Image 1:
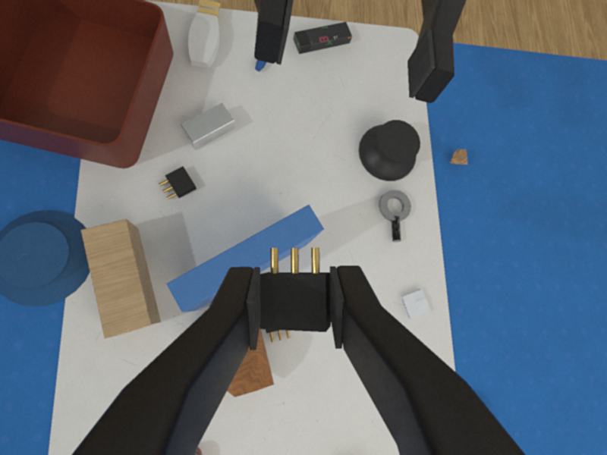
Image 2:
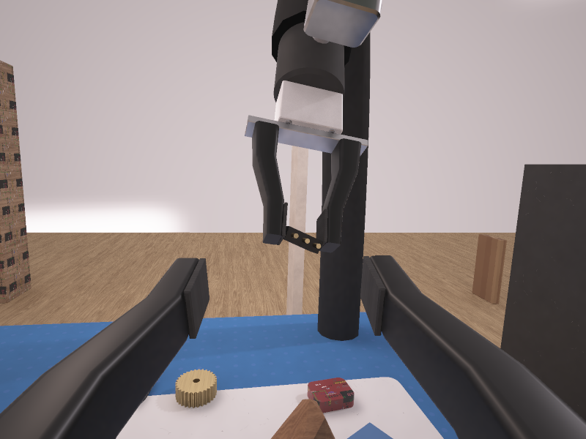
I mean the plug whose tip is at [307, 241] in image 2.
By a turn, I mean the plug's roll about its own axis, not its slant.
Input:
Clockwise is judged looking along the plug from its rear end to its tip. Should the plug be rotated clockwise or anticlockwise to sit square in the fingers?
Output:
Clockwise
